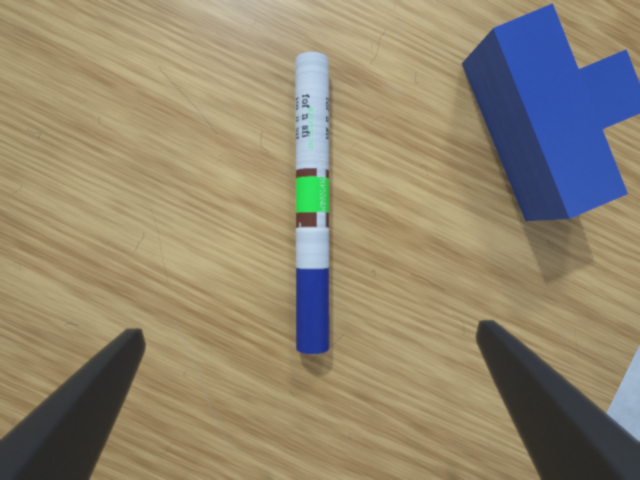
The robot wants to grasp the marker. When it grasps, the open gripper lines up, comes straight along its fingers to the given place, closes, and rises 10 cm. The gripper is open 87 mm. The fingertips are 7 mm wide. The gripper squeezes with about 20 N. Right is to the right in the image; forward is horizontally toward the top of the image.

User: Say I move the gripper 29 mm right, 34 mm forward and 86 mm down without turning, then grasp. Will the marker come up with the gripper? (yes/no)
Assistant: yes

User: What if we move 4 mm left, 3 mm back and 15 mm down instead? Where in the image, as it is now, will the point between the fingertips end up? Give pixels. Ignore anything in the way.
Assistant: (298, 329)

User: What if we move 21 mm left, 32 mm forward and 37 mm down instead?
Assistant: (254, 215)

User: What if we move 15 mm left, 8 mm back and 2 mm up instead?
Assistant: (254, 368)

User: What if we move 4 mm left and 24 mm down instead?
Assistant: (298, 312)
